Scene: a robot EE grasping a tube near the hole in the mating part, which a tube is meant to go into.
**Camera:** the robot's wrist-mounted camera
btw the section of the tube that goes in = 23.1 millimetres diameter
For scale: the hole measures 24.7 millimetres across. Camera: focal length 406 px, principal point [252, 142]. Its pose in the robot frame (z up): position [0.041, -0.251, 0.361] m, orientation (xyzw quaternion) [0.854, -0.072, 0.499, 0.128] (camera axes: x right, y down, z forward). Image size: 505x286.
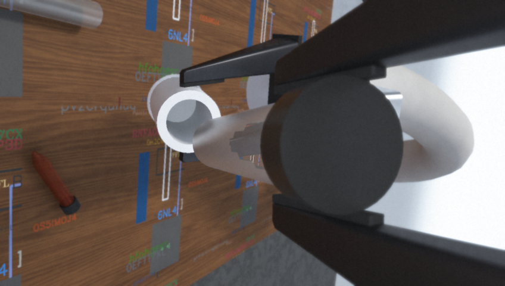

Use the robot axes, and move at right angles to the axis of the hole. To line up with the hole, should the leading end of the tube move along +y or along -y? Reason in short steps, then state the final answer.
Move right ≈ -7.5 mm, along [0.73, 0.00, 0.68]
Move down in the image ≈ -3.3 mm, along [0.00, -1.00, 0.00]
y: -7.5 × 0.0 + -3.3 × -1.0 = 3.3 mm
=> +y
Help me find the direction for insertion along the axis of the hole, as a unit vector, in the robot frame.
[0.68, 0.00, -0.73]
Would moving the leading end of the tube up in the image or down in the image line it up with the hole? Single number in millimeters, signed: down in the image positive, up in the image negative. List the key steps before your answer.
Tip at [216, 143], hole at [189, 122]
Gap along the axis ≈ 30.8 mm
Pushed straight in, it lands at [204, 127]
Its miss has a component of 6.0 px down in the image
Scale that way ≈ 1.81 px/mm
Offset = 6.0 / 1.81 = 3.3 mm
=> -3.3
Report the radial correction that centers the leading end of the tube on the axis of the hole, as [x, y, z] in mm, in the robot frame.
[-5.5, 3.3, -5.1]
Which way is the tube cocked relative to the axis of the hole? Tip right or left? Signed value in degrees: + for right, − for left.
-1
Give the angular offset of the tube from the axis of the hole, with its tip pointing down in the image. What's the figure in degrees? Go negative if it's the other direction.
16
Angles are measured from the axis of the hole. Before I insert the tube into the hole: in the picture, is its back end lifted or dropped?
Lifted
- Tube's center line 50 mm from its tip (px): [247, 143]
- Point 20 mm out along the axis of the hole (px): [196, 131]
